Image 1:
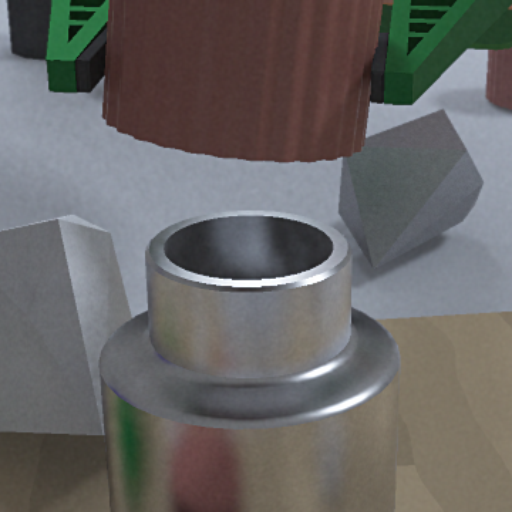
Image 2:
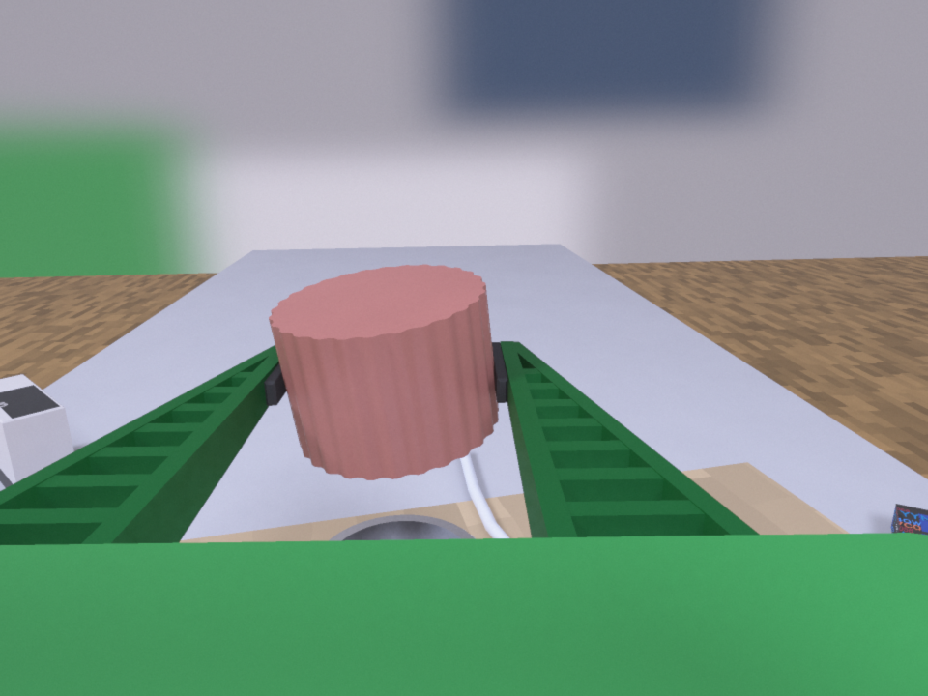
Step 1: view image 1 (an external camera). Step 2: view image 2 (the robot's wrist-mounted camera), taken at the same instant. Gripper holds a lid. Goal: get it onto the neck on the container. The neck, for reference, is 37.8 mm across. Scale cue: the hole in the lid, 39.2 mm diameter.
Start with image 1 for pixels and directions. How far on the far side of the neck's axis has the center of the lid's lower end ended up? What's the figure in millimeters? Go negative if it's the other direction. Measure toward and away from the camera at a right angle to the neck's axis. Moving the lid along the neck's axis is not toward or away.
-12.8
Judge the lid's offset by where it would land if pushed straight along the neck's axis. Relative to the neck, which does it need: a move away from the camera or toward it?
away
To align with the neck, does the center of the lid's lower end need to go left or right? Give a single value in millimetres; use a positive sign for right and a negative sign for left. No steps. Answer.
2.0
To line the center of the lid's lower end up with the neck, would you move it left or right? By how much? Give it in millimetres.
Right, 2.0 mm
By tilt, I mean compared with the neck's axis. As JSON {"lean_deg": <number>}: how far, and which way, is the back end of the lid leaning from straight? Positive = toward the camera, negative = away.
{"lean_deg": -5}
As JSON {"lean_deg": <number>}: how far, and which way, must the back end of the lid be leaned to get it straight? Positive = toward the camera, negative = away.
{"lean_deg": 5}
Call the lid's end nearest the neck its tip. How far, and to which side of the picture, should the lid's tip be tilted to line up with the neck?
7° to the right
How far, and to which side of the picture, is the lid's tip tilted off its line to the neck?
7° to the left
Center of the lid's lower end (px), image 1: (234, 128)
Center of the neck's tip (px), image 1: (249, 246)
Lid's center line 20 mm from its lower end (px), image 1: (246, 6)
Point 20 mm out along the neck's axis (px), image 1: (247, 141)
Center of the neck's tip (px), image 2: (398, 561)
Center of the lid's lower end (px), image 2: (400, 421)
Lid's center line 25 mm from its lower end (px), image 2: (381, 314)
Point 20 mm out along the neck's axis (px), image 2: (394, 476)
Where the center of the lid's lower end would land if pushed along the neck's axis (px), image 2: (404, 526)
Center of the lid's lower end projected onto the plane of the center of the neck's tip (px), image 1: (238, 274)
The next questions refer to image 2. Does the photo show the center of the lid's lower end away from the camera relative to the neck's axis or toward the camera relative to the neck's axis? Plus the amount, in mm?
Away, 12.9 mm
